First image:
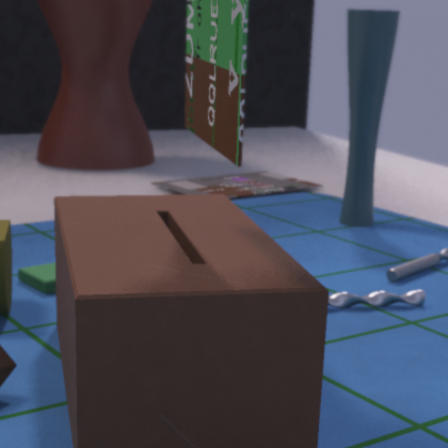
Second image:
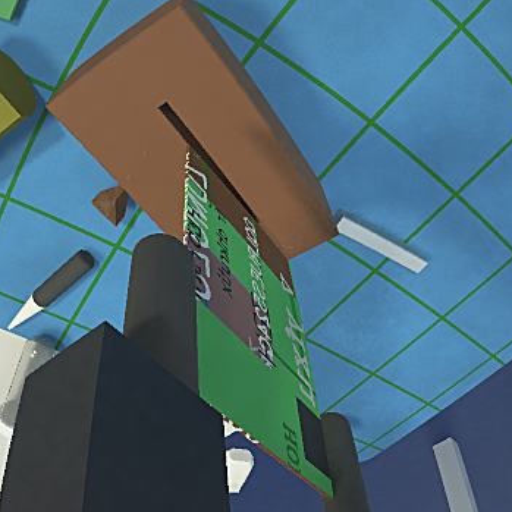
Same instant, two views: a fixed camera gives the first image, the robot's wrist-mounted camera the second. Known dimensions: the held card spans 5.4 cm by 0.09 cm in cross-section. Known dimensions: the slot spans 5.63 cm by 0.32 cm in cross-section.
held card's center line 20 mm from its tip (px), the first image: (212, 62)

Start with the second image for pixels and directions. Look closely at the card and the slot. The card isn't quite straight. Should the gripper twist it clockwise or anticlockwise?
clockwise

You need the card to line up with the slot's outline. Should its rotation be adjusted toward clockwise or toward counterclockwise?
It should be adjusted toward clockwise.
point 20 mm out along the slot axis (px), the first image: (180, 157)
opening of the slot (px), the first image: (179, 234)
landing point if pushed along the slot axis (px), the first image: (207, 239)
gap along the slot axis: 24.2 mm

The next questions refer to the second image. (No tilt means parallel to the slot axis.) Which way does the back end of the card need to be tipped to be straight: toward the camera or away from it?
The back end needs to be tipped toward the camera.

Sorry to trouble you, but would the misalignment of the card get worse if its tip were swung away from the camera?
No
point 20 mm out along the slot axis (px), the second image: (213, 195)
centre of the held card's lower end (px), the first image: (210, 145)
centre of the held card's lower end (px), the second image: (242, 207)
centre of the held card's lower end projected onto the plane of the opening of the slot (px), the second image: (238, 172)

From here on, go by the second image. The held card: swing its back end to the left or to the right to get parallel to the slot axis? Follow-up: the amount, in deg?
0 degrees

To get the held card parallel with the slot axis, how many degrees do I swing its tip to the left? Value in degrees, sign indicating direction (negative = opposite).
0

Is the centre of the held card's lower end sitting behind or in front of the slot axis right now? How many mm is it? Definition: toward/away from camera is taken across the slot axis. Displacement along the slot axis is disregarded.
2.7 mm behind

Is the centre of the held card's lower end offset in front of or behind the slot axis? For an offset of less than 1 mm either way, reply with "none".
behind
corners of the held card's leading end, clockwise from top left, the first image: (185, 128), (189, 128), (239, 165), (235, 165)
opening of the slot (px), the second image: (212, 167)
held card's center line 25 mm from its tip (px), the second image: (249, 257)

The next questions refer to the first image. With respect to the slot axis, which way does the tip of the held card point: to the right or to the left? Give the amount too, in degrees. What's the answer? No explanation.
0 degrees
